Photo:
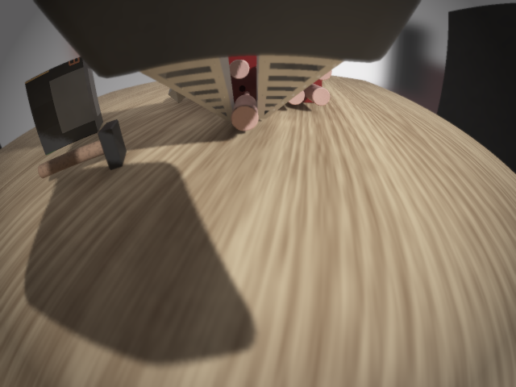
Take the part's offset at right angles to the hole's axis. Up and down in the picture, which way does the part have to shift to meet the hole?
Up
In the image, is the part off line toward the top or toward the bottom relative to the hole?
Toward the bottom
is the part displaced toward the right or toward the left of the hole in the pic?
toward the right
